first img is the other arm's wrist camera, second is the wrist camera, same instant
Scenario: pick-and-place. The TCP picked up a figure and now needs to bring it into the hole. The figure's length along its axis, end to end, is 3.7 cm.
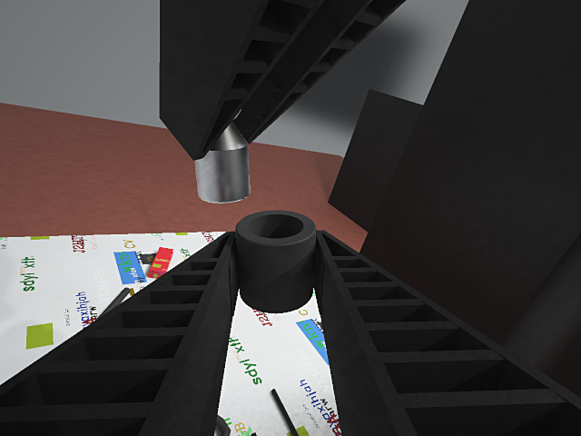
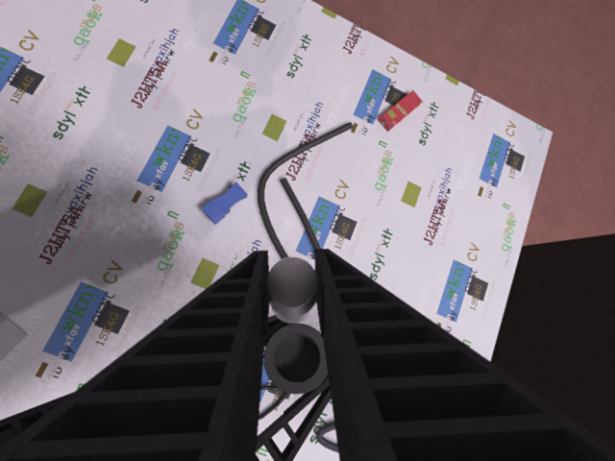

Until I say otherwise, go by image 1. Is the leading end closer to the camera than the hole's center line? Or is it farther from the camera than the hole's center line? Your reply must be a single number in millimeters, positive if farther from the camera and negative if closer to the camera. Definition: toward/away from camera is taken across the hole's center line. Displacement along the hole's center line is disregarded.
12
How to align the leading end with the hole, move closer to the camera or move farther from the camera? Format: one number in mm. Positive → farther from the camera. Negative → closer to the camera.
-12
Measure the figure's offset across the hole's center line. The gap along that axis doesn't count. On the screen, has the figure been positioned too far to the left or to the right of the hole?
It has been positioned too far to the left.
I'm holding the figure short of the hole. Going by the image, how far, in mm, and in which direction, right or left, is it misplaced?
16 mm, left
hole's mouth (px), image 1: (275, 225)
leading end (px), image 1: (224, 194)
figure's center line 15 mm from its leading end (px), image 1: (221, 149)
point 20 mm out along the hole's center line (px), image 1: (275, 162)
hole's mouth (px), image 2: (297, 357)
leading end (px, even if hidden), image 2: (292, 300)
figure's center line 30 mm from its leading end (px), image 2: (292, 282)
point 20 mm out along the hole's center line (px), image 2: (297, 355)
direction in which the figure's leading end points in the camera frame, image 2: [-0.03, 0.37, 0.93]
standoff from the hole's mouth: 6 mm
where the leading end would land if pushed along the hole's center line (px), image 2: (293, 303)
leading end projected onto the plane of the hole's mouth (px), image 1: (225, 212)
